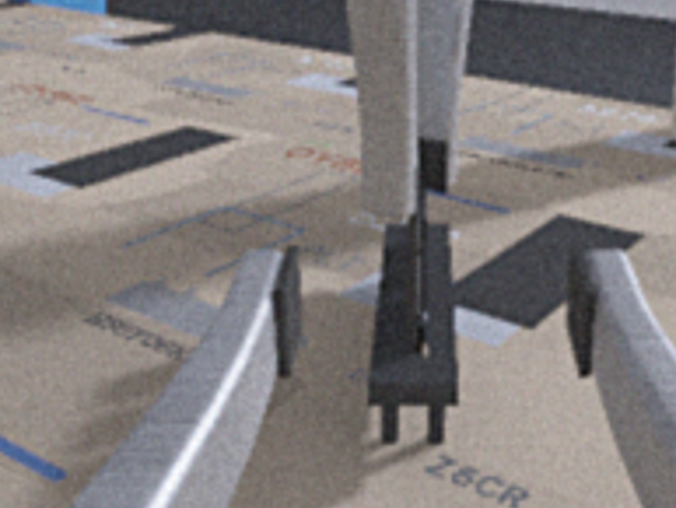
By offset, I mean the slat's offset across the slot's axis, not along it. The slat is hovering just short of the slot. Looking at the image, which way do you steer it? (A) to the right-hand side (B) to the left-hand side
A
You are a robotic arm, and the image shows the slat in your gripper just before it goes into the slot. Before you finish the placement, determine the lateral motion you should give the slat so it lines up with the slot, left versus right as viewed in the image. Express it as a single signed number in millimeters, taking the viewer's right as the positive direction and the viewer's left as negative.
+2.2 mm
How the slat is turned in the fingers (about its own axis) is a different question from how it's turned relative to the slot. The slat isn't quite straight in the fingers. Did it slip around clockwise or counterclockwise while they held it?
It slipped around counterclockwise, 23 degrees.
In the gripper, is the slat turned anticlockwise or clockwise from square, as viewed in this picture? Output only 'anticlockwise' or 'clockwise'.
anticlockwise
